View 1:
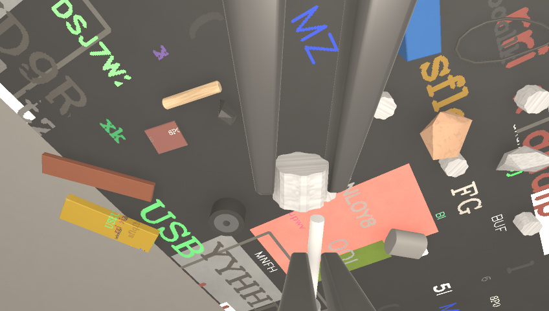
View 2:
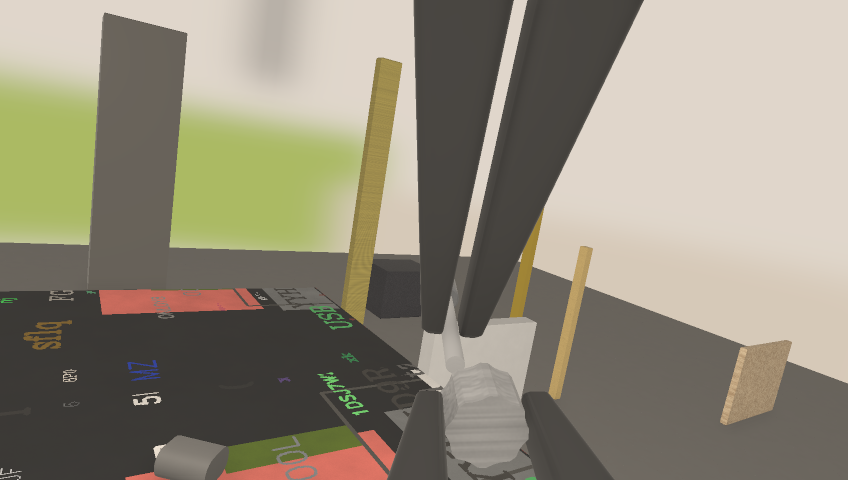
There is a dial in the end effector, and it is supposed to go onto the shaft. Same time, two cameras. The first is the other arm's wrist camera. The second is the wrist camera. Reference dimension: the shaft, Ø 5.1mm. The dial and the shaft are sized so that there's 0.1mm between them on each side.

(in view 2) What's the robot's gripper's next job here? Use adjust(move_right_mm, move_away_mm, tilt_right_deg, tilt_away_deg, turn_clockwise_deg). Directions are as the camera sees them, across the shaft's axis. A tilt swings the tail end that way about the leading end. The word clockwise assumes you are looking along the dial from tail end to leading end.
adjust(-4.3, -6.9, -1, -2, 0)
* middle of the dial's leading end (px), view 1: [299, 197]
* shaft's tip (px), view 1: [317, 218]
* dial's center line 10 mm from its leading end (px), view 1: [300, 173]
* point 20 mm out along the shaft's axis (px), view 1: [322, 169]
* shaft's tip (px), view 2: [455, 364]
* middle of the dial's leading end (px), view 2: [478, 396]
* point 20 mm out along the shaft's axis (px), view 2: [462, 410]
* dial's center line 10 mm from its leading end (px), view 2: [484, 421]
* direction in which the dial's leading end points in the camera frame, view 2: [-0.06, -0.31, 0.95]
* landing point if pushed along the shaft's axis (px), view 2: [475, 384]
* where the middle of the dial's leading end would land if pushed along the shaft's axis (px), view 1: [298, 210]
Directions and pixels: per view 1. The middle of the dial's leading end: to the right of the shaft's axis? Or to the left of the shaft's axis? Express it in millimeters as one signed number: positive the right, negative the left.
-7.0
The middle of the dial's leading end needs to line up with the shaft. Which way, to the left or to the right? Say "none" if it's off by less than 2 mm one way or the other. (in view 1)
right
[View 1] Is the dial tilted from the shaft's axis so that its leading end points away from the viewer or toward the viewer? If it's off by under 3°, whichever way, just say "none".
none
